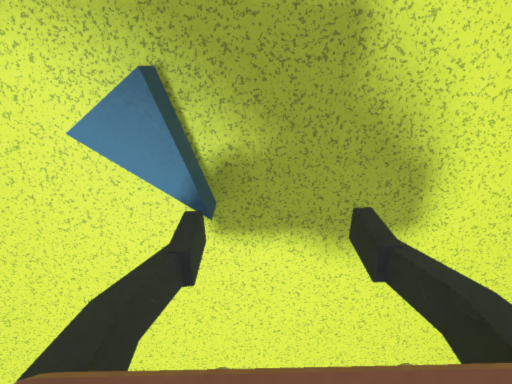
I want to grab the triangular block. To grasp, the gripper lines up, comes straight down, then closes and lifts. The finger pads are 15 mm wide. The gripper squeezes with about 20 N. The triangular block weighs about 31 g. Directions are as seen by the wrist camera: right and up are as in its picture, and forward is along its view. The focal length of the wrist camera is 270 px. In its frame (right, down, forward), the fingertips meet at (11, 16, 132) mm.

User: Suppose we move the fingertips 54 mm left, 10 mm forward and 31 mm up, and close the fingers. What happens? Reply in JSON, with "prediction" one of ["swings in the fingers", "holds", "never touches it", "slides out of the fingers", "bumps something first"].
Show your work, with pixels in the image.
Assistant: Open fingertips: (105, 164) and (240, 161)
Their height above the table: 7 mm
Way in: clear.
The fingers overlap it by 13 mm from their tips.
Width at the pads: 35 mm
Once gripped, the pads press on it about 20° from head-on.
Weight: about 31 g
Center of mass: (149, 141), 13 mm horizontally from the middle of where it's gripped
The pads can hold that.
Answer: {"prediction": "holds"}

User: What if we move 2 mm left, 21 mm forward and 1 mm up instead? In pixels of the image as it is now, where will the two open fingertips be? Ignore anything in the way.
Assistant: (208, 220) and (334, 217)

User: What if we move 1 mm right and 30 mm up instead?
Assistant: (206, 164) and (352, 161)

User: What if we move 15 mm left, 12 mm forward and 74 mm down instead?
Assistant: (181, 363) and (314, 360)
